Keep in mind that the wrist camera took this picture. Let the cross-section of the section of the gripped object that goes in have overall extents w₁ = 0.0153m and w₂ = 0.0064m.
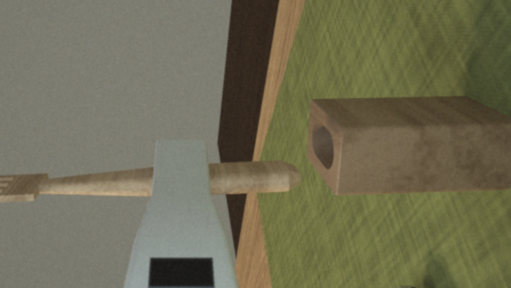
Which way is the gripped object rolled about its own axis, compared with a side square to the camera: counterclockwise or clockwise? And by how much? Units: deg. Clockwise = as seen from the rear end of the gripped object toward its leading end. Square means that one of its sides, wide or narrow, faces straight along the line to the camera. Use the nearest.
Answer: 19.1 deg clockwise
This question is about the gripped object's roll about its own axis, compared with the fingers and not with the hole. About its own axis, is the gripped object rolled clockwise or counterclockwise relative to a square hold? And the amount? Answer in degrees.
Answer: 17.1 deg counterclockwise
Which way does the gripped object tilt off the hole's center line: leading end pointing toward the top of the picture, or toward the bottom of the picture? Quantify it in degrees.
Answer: 1.0 deg up
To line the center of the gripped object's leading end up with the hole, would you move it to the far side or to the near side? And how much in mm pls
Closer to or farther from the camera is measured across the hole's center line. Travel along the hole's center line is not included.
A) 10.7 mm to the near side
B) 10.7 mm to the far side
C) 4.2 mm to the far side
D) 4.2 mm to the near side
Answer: C
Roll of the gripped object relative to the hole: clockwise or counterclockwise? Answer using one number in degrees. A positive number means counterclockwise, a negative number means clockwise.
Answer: 5.8
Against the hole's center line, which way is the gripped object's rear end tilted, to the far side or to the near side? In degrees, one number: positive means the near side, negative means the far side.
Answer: -3.6
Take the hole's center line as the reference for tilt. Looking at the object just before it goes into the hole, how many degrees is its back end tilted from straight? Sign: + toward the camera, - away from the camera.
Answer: -3.6°
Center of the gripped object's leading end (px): (297, 174)
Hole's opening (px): (322, 144)
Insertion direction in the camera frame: [1.00, -0.02, 0.07]
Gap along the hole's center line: 9.6 mm
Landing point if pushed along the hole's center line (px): (328, 173)
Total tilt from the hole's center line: 3.7 deg
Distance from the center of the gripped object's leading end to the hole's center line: 10.0 mm
